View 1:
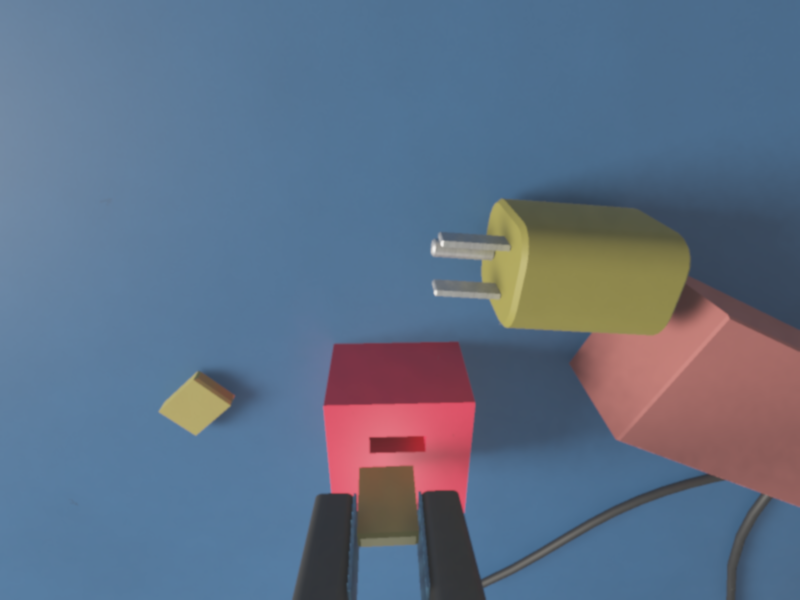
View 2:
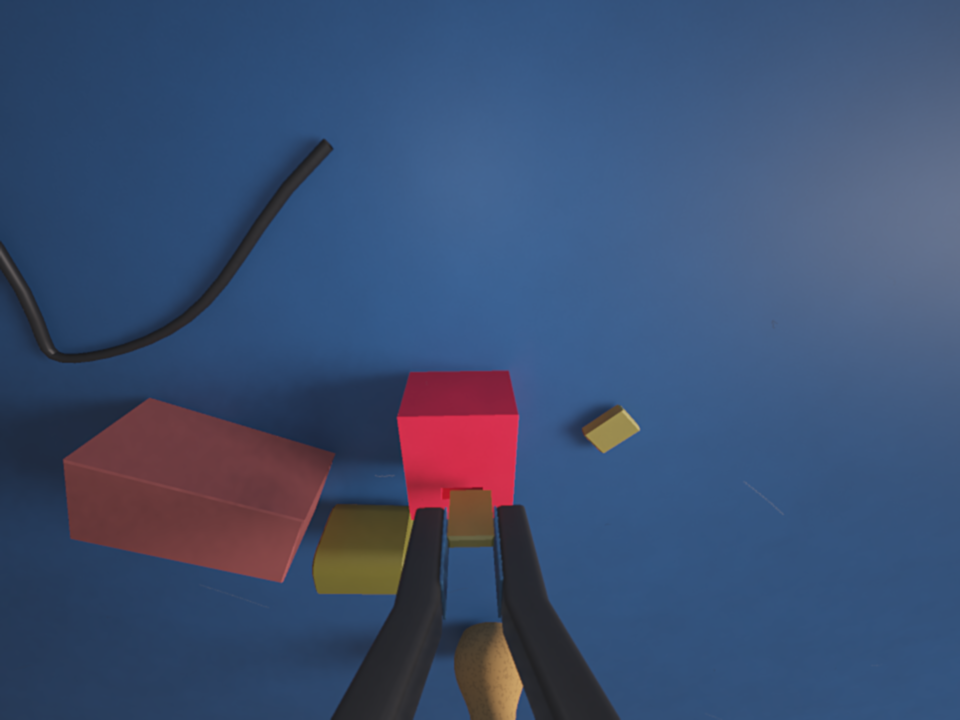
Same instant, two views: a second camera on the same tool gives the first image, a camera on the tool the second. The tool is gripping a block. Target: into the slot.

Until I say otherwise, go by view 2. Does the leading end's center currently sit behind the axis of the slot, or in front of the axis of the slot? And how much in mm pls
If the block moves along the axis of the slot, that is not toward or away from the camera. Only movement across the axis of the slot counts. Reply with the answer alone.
in front, 4.9 mm

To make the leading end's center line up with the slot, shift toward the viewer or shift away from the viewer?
away

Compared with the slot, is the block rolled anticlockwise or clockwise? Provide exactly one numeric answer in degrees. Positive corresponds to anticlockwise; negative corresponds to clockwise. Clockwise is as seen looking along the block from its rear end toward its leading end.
0

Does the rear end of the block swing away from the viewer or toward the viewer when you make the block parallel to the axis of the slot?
away

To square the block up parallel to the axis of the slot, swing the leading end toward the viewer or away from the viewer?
toward
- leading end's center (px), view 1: (386, 470)
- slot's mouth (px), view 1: (397, 444)
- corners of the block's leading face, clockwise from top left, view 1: (362, 467), (410, 465), (409, 473), (362, 475)
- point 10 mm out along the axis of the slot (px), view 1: (399, 473)
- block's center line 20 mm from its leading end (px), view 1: (388, 539)
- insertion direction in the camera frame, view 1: [-0.04, -0.46, 0.89]
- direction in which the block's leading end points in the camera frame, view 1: [-0.05, -0.51, 0.86]
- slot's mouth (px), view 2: (462, 493)
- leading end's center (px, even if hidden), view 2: (470, 493)
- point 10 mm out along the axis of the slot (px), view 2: (461, 515)
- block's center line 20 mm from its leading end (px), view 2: (470, 542)
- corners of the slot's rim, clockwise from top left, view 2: (440, 488), (482, 486), (482, 498), (441, 499)
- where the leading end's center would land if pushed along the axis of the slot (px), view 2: (470, 483)
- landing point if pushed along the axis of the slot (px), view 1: (386, 457)
